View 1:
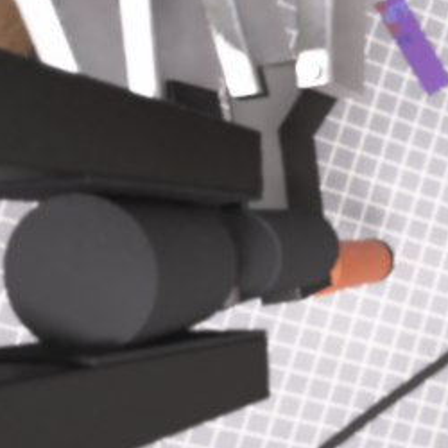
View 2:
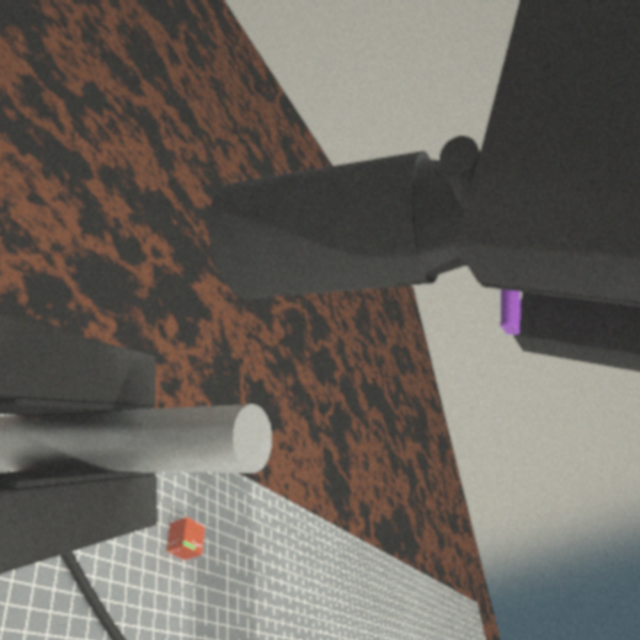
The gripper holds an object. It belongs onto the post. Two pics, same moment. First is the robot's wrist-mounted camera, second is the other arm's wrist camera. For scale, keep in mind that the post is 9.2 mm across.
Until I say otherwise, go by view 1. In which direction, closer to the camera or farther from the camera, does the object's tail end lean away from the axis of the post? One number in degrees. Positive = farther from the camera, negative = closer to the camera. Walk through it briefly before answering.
Leading end at (303, 247)
50 mm back along its center line: (126, 269)
If it were straight, that would be at (138, 254)
The difference has a component of 14.2 px farther from the camera
At about 8.52 px/mm, that's 14.2 / 8.52 = 1.7 mm
Its tail end leans asin(1.7 / 50) = 2° that way, so its leading end points closer to the camera
Answer: 2
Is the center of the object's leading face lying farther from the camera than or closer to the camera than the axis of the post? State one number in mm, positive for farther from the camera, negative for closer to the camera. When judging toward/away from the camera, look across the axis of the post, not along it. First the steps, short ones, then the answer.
View 1: leading end at (303, 247), post at (178, 286)
View 2: leading end at (240, 242), post at (253, 438)
Let g be the gap along the axis, d the offset away from view 1's camera, and s the offset downward in view 1
s ≈ -5.0 mm
In view 1 it looks -21.4 mm out along the axis: 0.5 g + 0.87 d + 0.03 s = -21.4
In view 2 it looks -1.3 mm out along the axis: 0.83 g - 0.02 d + 0.55 s = -1.3
Solving: g = 1.1 mm, d = -25.1 mm
Answer: -25.1
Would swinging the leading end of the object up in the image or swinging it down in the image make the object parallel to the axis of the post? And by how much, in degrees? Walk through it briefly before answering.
Leading end at (303, 247)
50 mm back along its center line: (126, 269)
If it were straight, that would be at (138, 254)
The difference has a component of 13.3 px down in the image
At about 8.76 px/mm, that's 13.3 / 8.76 = 1.5 mm
Its tail end leans asin(1.5 / 50) = 2° that way, so its leading end points up in the image
Answer: Down, 2°
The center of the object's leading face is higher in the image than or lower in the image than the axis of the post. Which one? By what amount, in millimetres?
Higher, 5.0 mm
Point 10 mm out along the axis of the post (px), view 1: (146, 290)
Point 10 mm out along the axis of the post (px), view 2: (319, 437)
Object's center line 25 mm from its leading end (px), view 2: (429, 219)
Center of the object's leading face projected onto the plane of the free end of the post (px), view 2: (233, 244)
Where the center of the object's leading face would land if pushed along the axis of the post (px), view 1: (305, 247)
